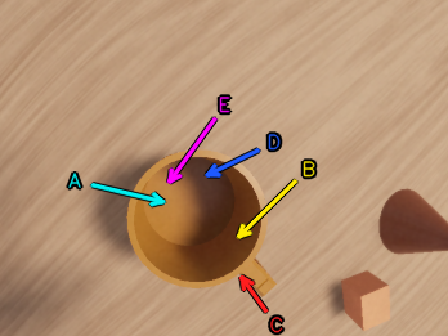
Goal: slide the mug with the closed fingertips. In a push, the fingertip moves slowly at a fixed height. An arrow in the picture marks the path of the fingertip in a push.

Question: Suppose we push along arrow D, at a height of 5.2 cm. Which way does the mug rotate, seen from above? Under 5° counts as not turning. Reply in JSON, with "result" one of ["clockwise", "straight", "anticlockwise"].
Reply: {"result": "anticlockwise"}
